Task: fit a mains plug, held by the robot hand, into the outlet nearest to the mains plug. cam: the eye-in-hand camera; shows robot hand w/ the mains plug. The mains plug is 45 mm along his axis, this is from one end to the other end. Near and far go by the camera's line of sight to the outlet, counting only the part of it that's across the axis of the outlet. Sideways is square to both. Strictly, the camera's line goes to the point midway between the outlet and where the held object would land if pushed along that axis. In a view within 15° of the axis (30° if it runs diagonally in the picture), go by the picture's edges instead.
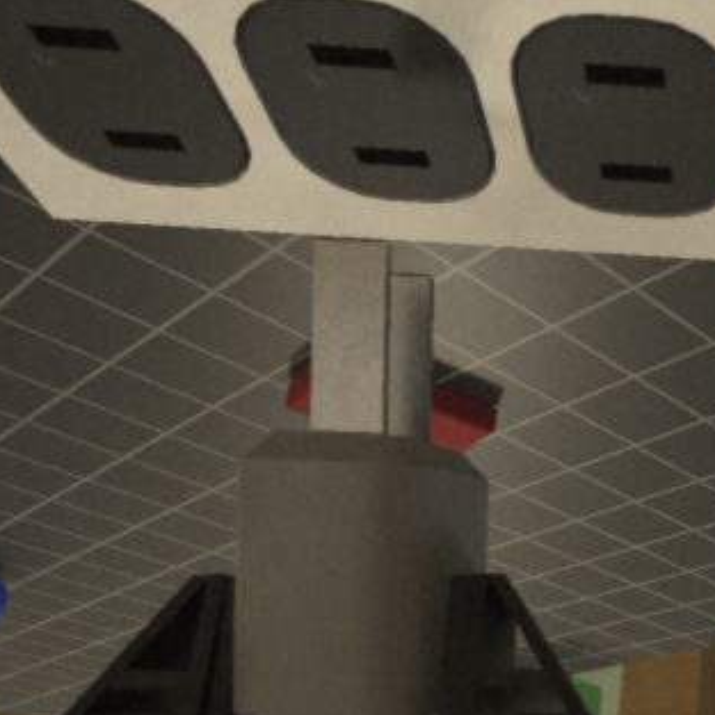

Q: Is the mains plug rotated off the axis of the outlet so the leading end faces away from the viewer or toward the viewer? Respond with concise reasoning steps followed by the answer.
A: If it were straight, the mains plug would be seen about 57° from end-on
It's seen about 77° from end-on
Its back end leans 77 - 57 = 20° away from the viewer, so its leading end points toward the viewer
Final answer: toward
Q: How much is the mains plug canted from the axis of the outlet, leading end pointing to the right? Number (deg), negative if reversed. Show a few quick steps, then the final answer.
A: Leading end at x=378, y=257
30 mm back along its center line: x=371, y=575
If it were straight, that would be at x=321, y=551
The difference has a component of 57.7 px to the right
At about 11.87 px/mm, that's 57.7 / 11.87 = 4.9 mm
Its back end leans asin(4.9 / 30) = 9° that way, so its leading end points to the left
Final answer: -9
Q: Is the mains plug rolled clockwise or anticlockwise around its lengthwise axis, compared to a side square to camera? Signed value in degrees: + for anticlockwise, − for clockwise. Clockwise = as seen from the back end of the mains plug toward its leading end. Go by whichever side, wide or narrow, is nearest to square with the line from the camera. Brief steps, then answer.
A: Across its leading end, its midline runs from x=344, y=256 to x=411, y=258
Square to the camera, that would run from x=342, y=253 to x=413, y=261
So it's rolled about 19° anticlockwise
Final answer: 19
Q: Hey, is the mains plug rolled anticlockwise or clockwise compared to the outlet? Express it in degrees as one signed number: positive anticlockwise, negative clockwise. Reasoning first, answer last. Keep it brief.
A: Across its leading end, its midline runs from x=344, y=256 to x=411, y=258
Matched to the outlet, that would run from x=344, y=255 to x=412, y=259
So it's rolled about 1° anticlockwise
Final answer: 1
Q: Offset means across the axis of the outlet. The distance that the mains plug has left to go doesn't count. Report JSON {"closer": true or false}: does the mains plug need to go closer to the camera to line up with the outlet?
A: {"closer": true}
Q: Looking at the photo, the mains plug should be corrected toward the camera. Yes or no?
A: Yes
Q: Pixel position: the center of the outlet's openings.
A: x=373, y=110
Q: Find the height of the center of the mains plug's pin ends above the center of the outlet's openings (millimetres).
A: 12.8
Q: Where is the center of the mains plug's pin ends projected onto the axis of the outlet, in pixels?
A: x=350, y=222
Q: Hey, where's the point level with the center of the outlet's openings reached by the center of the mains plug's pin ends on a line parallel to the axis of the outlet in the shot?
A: x=399, y=148
